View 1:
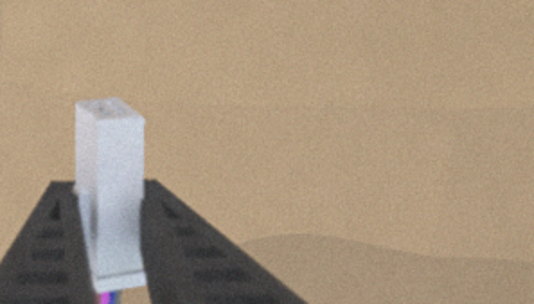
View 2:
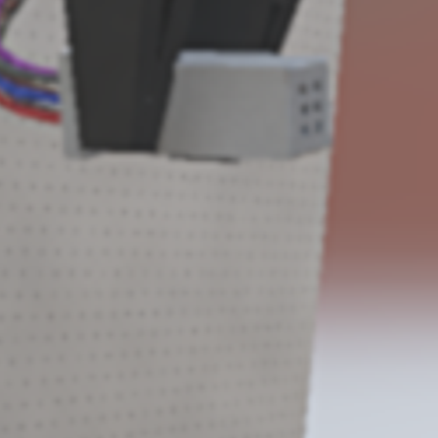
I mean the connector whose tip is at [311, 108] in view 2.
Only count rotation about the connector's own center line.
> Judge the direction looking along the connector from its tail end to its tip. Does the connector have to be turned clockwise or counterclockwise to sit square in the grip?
Counterclockwise
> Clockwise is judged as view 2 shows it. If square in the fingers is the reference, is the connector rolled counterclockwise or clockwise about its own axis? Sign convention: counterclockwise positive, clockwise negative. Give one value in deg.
16
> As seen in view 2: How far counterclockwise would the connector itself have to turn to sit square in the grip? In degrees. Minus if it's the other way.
-16
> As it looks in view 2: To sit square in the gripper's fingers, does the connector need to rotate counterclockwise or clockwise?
Clockwise
